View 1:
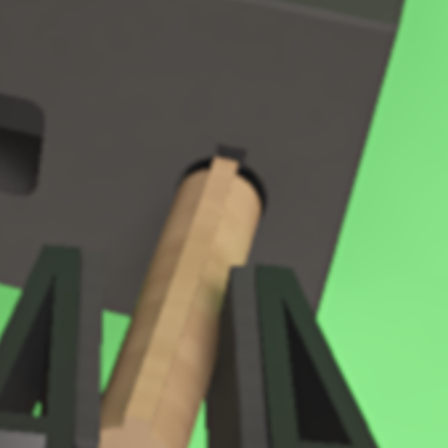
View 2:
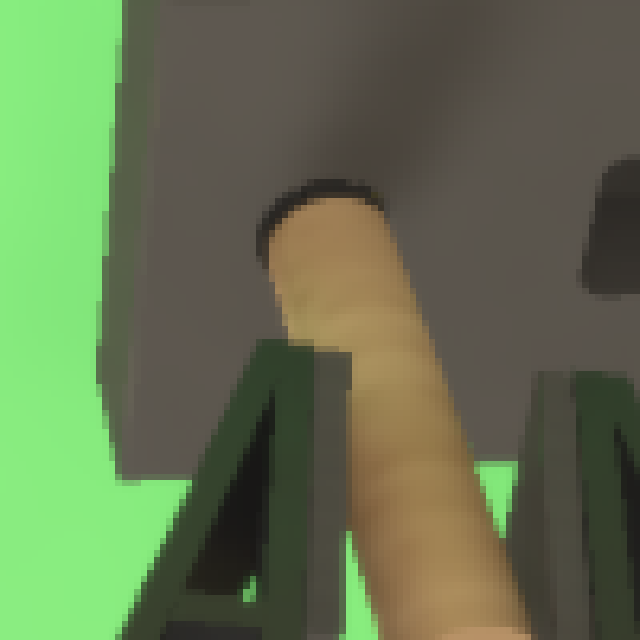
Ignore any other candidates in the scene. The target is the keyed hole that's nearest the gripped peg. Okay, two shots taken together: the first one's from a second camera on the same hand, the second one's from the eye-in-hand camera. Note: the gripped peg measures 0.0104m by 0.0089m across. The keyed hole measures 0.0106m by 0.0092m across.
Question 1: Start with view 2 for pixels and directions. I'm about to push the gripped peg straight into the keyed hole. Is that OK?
Yes. It's lined up and straight, so slide it straight in.
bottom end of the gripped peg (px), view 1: (217, 206)
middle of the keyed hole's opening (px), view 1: (220, 195)
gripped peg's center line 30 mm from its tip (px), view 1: (156, 386)
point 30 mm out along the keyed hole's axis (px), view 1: (160, 373)
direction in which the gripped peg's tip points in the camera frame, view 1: [0.31, -0.62, 0.72]
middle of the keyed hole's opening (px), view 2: (324, 234)
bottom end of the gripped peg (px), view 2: (329, 249)
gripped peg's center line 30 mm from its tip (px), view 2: (427, 547)
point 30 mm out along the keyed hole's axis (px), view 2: (420, 527)
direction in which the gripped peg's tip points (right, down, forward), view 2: [-0.13, -0.68, 0.72]
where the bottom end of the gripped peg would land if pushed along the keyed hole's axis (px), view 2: (324, 233)
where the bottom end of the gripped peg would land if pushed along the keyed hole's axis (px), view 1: (220, 196)
